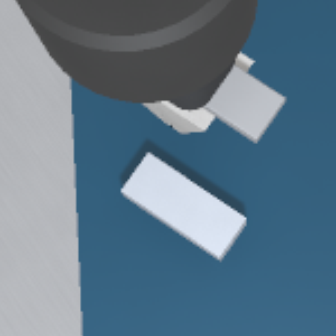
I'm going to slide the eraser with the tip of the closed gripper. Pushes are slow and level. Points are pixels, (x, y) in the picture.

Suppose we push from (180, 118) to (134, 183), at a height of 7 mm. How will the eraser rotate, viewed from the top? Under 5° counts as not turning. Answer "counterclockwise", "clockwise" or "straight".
counterclockwise
